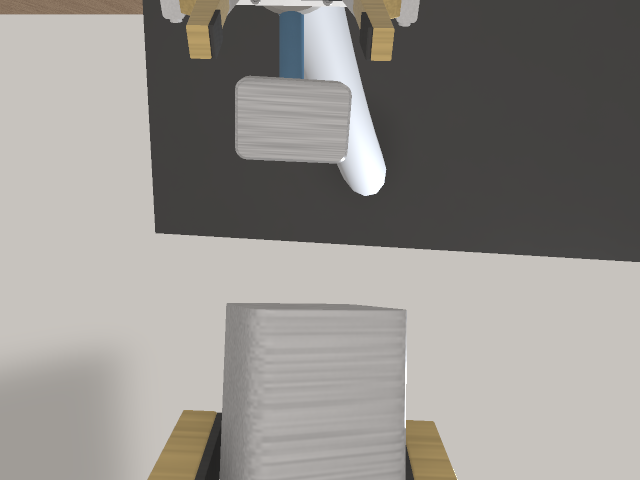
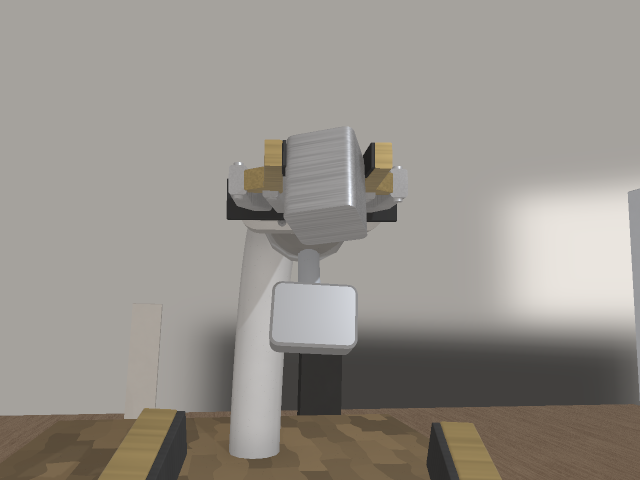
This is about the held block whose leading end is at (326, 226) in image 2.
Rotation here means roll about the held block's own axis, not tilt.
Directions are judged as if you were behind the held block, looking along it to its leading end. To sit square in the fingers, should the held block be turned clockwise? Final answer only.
No
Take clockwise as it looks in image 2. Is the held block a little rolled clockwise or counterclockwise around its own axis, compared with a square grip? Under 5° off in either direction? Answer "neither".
Counterclockwise
